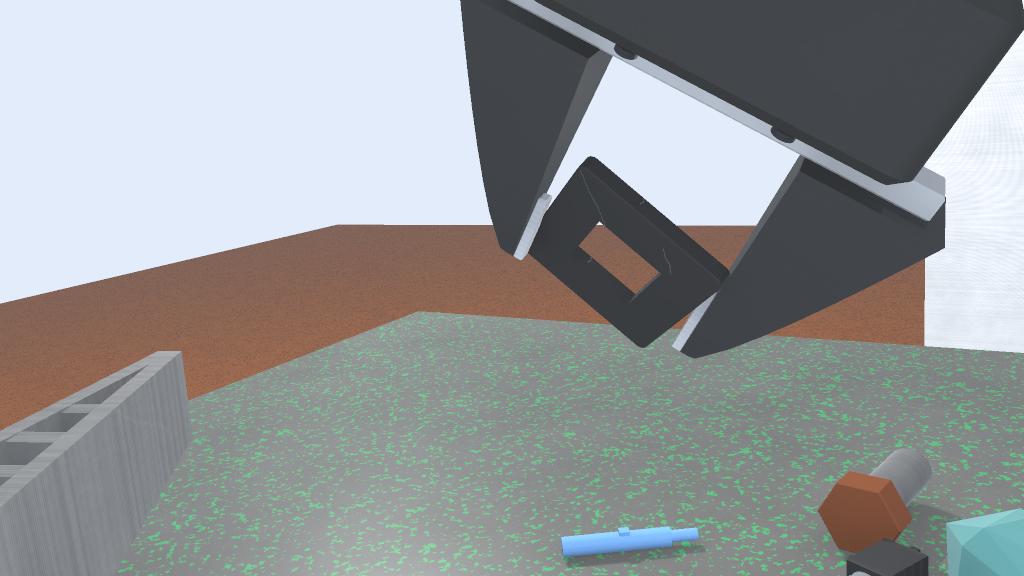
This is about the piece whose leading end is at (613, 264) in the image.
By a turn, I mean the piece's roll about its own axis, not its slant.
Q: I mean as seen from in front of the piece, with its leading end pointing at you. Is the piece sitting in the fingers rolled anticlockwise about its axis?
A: no
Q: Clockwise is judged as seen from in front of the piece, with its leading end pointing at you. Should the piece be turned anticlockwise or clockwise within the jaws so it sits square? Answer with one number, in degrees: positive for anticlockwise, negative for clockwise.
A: 11
